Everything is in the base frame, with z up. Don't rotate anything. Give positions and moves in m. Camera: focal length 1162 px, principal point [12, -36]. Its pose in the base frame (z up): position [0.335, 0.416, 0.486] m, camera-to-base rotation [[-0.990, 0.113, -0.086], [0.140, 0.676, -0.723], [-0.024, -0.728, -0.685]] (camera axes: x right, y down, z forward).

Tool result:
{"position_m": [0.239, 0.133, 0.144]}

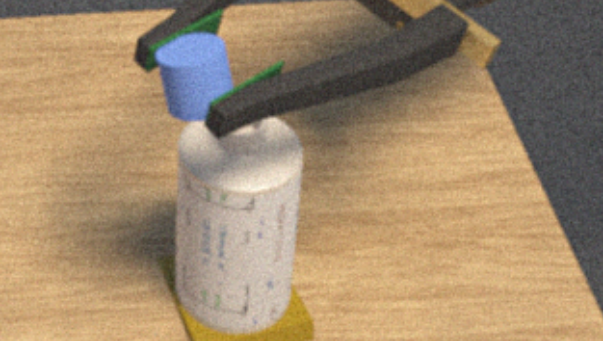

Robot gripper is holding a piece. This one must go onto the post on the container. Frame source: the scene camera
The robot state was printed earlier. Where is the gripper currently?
[0.239, 0.133, 0.144]
